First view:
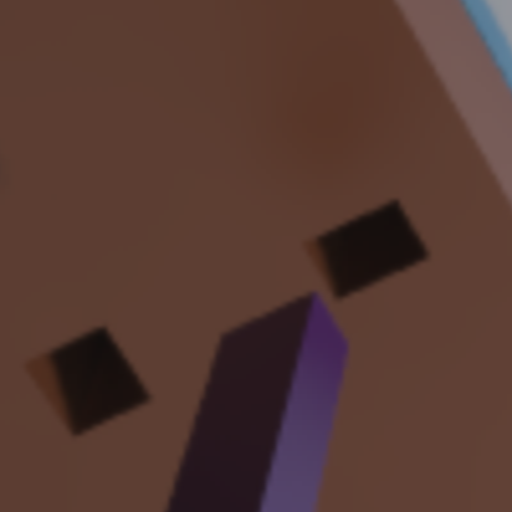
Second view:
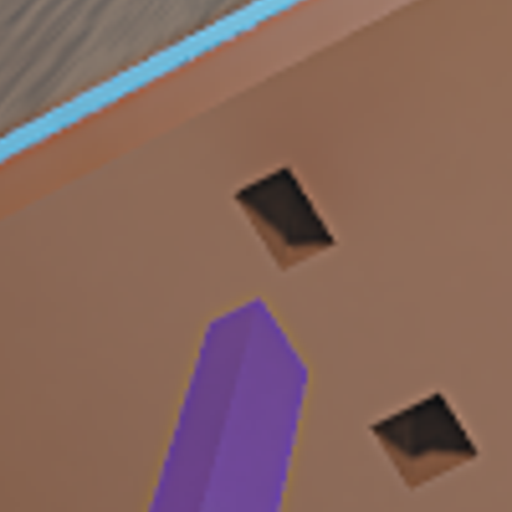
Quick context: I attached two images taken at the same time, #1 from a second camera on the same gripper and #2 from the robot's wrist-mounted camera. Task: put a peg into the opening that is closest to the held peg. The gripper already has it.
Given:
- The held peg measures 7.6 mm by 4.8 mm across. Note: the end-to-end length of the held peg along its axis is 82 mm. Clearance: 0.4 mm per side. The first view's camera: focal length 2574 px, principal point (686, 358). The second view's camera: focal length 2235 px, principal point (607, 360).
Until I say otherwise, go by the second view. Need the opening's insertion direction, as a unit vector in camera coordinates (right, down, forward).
[-0.05, -0.41, 0.91]

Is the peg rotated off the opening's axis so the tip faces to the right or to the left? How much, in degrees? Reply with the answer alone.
right, 0.8°

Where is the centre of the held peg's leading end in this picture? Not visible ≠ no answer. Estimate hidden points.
(259, 345)

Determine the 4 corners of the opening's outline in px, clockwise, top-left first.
(233, 194), (287, 165), (336, 243), (282, 271)

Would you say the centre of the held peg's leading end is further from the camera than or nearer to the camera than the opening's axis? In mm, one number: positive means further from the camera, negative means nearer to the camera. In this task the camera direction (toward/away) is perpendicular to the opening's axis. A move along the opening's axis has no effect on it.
4.7

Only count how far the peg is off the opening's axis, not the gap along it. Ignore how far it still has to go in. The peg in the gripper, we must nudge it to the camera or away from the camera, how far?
To the camera, 4.7 mm.

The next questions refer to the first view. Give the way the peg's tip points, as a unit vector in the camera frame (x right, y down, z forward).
[-0.03, -0.43, 0.90]

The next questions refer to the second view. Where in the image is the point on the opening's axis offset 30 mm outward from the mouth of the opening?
(252, 359)

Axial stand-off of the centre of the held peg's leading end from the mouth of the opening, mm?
17.1 mm

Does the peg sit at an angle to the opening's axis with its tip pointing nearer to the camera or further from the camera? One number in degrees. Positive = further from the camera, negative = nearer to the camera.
-1.4

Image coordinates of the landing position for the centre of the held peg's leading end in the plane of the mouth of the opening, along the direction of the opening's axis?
(277, 267)

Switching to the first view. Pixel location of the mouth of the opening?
(366, 250)

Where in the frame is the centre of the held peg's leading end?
(286, 337)

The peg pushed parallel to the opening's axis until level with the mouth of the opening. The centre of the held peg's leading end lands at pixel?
(306, 239)

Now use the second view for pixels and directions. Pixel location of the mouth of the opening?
(284, 219)

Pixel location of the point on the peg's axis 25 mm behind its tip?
(220, 493)

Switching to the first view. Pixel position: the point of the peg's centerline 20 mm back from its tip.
(251, 469)

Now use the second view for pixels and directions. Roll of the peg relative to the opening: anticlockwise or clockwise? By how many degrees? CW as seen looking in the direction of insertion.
0.0°

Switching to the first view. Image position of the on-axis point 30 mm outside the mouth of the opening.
(338, 435)
